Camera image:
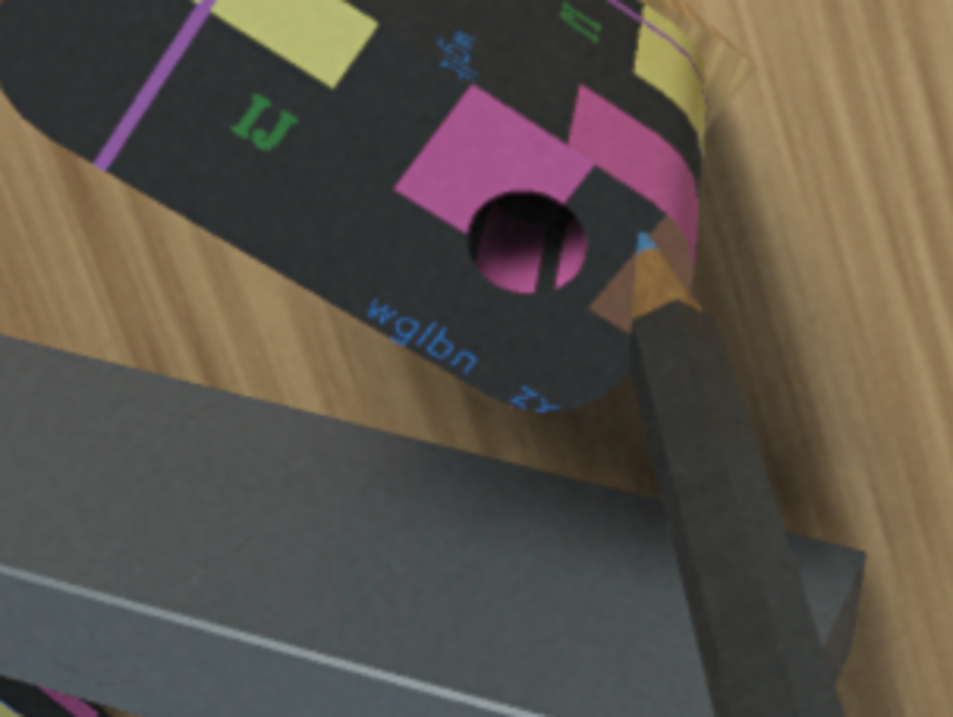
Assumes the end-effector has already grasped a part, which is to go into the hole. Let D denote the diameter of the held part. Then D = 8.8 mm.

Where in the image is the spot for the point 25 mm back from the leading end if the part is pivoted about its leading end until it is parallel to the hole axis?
(625, 383)
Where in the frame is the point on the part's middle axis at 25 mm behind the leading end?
(685, 386)
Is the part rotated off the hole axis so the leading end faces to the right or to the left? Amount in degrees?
12° left
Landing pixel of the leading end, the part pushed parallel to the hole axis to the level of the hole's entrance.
(647, 195)
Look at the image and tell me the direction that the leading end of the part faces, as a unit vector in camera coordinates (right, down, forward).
[-0.20, -0.52, 0.83]
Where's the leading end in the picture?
(643, 236)
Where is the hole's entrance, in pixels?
(526, 242)
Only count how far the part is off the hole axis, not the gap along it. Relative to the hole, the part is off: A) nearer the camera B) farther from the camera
A
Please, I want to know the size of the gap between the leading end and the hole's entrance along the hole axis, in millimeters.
8.2
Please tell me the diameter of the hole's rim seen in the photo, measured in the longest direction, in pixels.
121
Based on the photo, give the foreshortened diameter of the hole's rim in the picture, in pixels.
102
